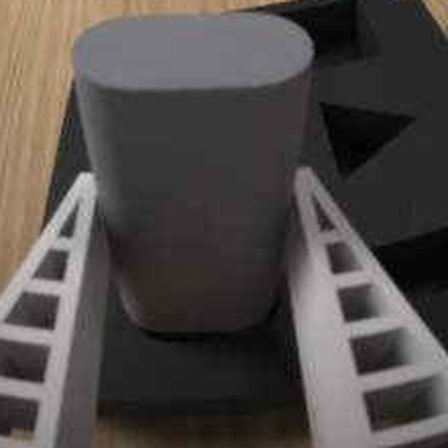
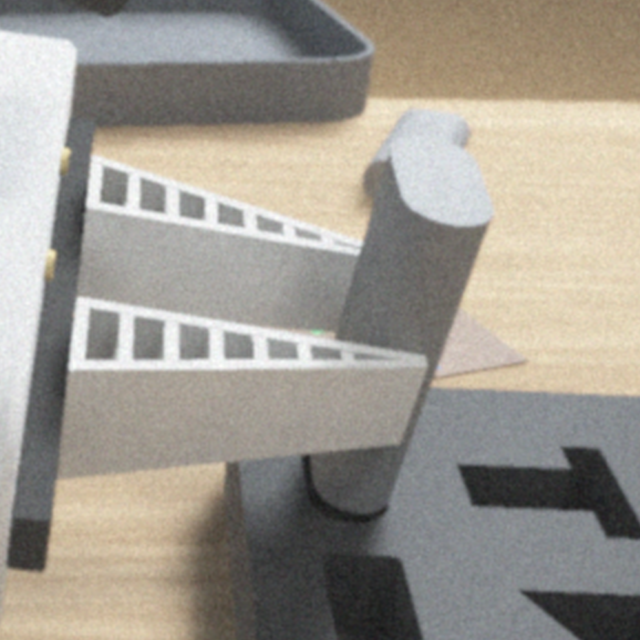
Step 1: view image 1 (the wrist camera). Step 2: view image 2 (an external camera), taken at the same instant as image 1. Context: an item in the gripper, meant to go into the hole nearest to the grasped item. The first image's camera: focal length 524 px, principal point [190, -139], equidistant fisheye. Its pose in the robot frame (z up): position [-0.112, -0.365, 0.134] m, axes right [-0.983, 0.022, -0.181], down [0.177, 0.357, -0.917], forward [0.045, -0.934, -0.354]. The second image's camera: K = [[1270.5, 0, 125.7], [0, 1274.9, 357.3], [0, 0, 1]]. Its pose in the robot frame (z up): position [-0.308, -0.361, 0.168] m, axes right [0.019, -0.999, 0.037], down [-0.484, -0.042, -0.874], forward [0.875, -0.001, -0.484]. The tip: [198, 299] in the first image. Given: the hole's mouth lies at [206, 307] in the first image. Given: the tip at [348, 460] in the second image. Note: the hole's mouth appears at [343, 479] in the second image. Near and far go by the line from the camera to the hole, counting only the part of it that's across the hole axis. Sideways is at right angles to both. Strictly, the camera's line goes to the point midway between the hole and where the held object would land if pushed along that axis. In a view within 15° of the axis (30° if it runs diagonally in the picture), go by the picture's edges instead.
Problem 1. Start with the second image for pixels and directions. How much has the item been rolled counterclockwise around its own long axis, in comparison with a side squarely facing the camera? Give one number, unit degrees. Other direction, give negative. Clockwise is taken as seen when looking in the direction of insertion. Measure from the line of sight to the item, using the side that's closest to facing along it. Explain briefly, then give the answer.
Across its tip, its midline runs from [310, 456] to [385, 465]
Square to the camera, that would run from [311, 448] to [385, 473]
So it's rolled about 18° counterclockwise
Final answer: 18
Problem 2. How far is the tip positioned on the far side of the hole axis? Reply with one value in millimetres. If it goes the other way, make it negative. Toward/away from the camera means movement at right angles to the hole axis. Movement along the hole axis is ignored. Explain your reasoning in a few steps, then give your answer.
The second image: tip at [348, 460], hole at [343, 479]
The first image: tip at [198, 299], hole at [206, 307]
Let g be the gap along the axis, d the offset away from the second image's camera, and s the offset to the right in the second image
s ≈ 0.3 mm
In the second image it looks 3.8 mm out along the axis: 0.83 g + 0.55 d = 3.8
In the first image it looks -0.6 mm across the axis (right is positive): -0.83 d + 0.55 s = -0.6
Solving: g = 4.0 mm, d = 0.9 mm
Final answer: 0.9
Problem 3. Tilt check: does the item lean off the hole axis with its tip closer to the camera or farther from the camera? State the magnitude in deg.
8 degrees farther
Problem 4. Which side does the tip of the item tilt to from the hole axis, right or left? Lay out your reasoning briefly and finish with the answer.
Tip at [348, 460]
50 mm back along its center line: [416, 253]
If it were straight, that would be at [381, 229]
The difference has a component of 36.8 px right
At about 5.72 px/mm, that's 36.8 / 5.72 = 6.4 mm
Its tail end leans asin(6.4 / 50) = 7° that way, so its tip points left
Final answer: Left
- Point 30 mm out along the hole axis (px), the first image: [175, 248]
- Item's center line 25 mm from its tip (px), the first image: [196, 235]
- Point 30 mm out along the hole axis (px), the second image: [362, 348]
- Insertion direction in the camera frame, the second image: [-0.04, 0.87, 0.48]
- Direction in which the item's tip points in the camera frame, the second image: [-0.13, 0.78, 0.62]
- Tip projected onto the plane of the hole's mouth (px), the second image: [345, 477]
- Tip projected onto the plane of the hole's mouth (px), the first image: [201, 305]
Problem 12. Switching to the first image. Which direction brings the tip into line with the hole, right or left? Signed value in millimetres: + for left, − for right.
-0.6
